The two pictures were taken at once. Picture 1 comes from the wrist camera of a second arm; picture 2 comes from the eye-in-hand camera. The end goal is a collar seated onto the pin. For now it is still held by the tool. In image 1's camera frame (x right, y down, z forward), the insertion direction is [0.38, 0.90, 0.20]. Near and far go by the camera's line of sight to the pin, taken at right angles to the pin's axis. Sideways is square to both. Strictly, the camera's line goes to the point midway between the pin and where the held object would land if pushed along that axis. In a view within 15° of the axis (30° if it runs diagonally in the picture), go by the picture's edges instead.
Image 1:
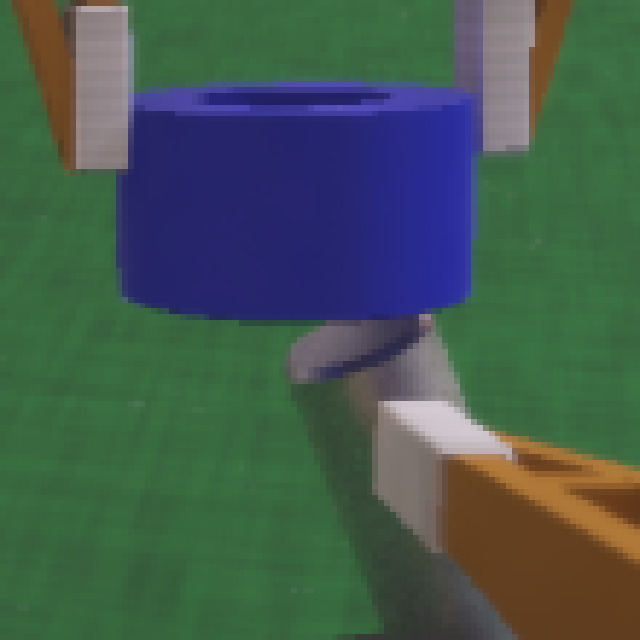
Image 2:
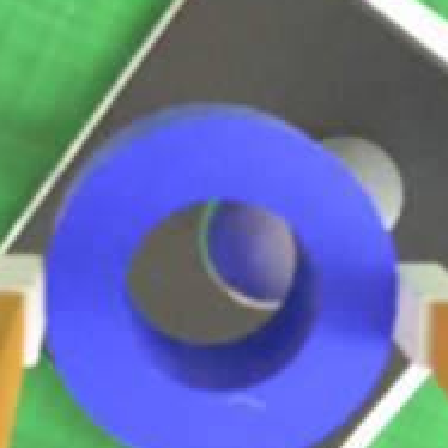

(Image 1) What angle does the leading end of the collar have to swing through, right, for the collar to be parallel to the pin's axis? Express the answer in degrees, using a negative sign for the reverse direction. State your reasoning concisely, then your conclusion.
Leading end at (292, 289)
20 mm back along its center line: (292, 103)
If it were straight, that would be at (226, 119)
The difference has a component of 67.4 px right
At about 9.6 px/mm, that's 67.4 / 9.6 = 7.0 mm
Its back end leans asin(7.0 / 20) = 20° that way, so its leading end points left
=> 20

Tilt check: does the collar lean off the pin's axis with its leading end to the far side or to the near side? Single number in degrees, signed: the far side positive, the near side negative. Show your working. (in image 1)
If it were straight, the collar would be seen about 73° from end-on
It's seen about 79° from end-on
Its back end leans 79 - 73 = 6° to the far side, so its leading end points to the near side
=> -6

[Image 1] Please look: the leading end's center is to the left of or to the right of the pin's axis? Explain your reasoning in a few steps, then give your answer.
Leading end at (292, 289), pin at (353, 335)
Gap along the axis ≈ 8.0 mm
Pushed straight on, it lands at (317, 355)
Its miss has a component of 40.0 px left
Scale that way ≈ 9.33 px/mm
Offset = 40.0 / 9.33 = 4.3 mm
=> left

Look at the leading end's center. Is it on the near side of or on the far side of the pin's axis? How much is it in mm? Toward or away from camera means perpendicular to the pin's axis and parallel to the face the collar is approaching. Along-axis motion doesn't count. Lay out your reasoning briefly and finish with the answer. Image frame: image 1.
Image 1: leading end at (292, 289), pin at (353, 335)
Image 2: leading end at (207, 259), pin at (264, 241)
Let g be the gap along the axis, d the offset away from image 1's camera, and s the offset to the right in image 1
s ≈ -4.3 mm
In image 1 it looks 6.8 mm out along the axis: 0.95 g + 0.32 d = 6.8
In image 2 it looks 6.8 mm out along the axis: 0.31 g - 0.71 d - 0.63 s = 6.8
Solving: g = 7.9 mm, d = -2.3 mm
=> 2.3 mm to the near side
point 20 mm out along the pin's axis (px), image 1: (289, 168)
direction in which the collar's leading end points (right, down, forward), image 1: [0.03, 0.99, 0.16]
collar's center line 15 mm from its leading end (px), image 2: (216, 285)
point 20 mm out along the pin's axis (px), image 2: (216, 270)
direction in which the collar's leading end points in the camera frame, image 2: [-0.01, -0.11, 0.99]
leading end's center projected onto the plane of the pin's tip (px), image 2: (227, 248)

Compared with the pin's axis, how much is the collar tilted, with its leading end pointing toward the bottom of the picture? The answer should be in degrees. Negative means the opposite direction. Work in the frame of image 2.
-12

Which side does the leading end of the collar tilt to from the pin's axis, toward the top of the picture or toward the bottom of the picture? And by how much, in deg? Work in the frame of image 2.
12° up
